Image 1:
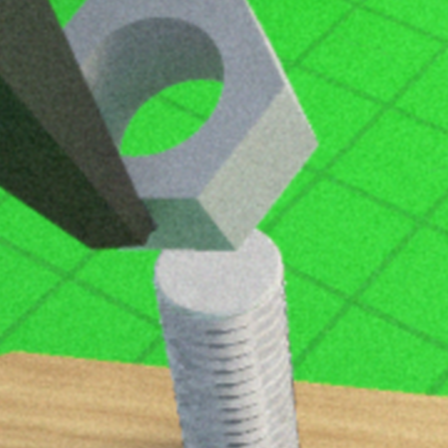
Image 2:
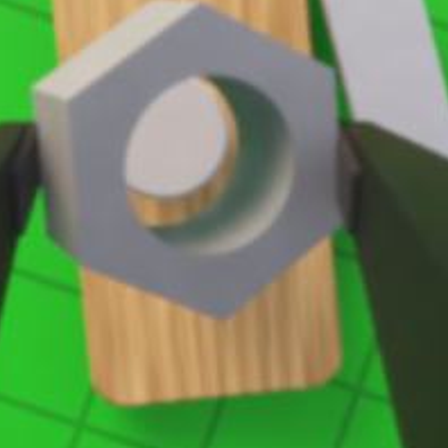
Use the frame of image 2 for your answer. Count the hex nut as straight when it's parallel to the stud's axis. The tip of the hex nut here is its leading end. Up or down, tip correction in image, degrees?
Down 7°

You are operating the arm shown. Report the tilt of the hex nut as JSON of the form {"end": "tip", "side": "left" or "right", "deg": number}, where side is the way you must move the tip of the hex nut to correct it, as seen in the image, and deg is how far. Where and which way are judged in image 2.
{"end": "tip", "side": "right", "deg": 21}

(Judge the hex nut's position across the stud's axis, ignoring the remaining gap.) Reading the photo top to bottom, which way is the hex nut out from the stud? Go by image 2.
Toward the bottom

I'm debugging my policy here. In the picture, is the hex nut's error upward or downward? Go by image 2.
Downward

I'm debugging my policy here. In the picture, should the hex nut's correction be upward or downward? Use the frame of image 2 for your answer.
Upward
